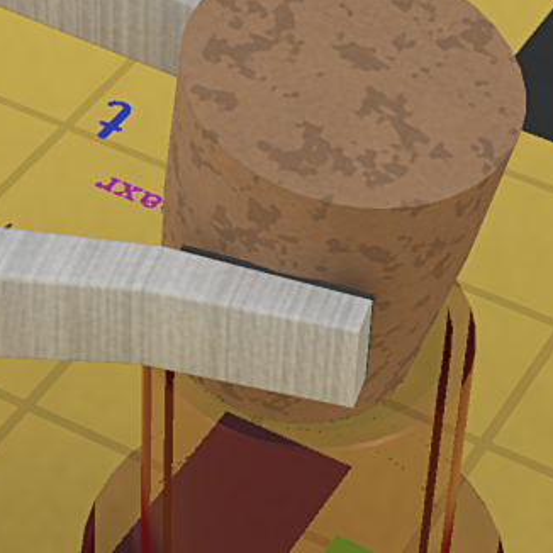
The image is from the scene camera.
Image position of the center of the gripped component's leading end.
(288, 316)
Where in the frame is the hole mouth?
(308, 323)
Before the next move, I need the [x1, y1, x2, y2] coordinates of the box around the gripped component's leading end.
[159, 215, 417, 424]
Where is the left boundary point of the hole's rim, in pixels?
(167, 312)
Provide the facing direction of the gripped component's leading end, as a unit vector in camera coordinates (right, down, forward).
[-0.09, 0.69, 0.72]
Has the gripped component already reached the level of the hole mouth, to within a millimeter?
no
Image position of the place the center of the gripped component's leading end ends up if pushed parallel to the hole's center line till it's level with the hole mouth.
(284, 391)
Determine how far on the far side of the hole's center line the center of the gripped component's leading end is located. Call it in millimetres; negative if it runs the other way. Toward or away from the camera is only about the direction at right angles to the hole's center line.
-10.8
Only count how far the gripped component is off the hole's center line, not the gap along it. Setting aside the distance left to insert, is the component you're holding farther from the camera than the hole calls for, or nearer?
Nearer
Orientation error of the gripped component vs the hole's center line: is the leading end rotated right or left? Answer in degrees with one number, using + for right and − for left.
-7
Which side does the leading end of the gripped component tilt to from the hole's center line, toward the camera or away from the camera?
away
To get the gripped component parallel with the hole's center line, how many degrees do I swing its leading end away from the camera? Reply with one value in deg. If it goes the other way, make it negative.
-5
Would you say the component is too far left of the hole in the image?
Yes
